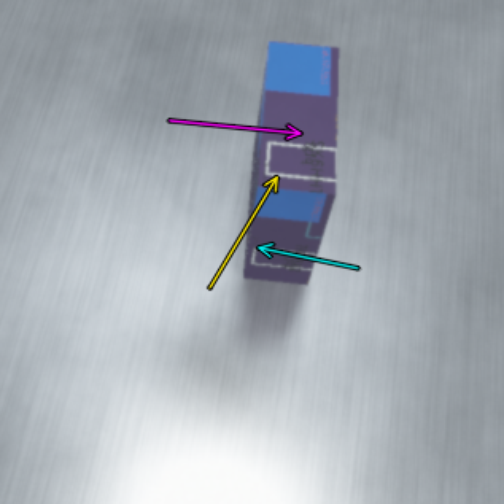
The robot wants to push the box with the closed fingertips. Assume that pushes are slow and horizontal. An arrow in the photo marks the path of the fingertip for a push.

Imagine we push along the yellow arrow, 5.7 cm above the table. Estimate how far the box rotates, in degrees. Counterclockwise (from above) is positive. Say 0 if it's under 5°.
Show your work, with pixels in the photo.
The push goes from (209, 288) to (276, 177).
In the photo, it goes mostly up.
The center of mass is at (289, 167). Projected to the push's height, it's at (292, 151).
The push's line passes through the center of mass.
Pushing up, through the center of mass, slides it with almost no turn.
Answer: 0
